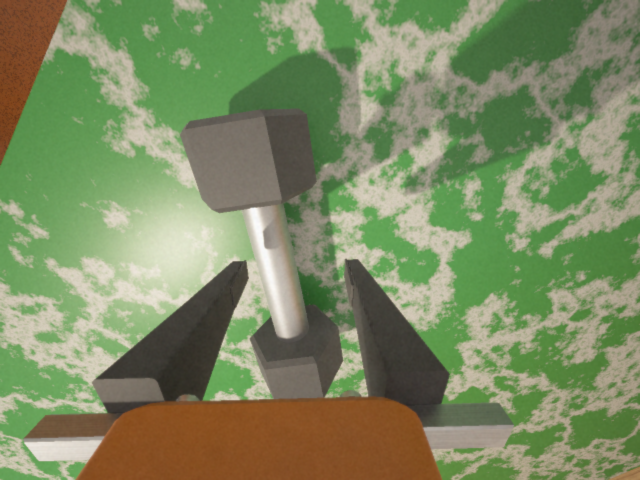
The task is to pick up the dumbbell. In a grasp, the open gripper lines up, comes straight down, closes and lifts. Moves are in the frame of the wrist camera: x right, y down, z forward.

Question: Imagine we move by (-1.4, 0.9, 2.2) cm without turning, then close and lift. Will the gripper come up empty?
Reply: Yes

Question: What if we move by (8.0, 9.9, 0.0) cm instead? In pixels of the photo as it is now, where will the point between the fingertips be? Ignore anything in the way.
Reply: (450, 458)

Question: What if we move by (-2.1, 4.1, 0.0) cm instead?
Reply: (255, 347)
